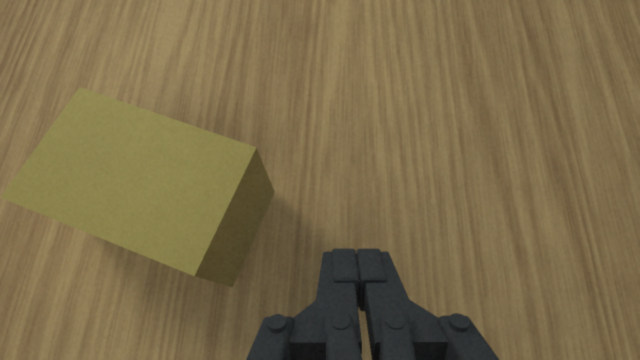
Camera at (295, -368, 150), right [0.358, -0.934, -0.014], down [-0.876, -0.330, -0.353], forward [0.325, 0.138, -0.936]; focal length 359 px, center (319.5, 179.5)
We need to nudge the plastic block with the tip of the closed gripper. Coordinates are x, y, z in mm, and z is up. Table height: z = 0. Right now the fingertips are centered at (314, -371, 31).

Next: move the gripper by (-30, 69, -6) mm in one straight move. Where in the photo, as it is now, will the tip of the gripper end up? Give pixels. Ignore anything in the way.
(134, 278)

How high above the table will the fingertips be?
25 mm

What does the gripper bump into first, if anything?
The plastic block

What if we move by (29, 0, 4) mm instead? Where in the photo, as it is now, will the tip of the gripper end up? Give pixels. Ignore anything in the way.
(383, 181)
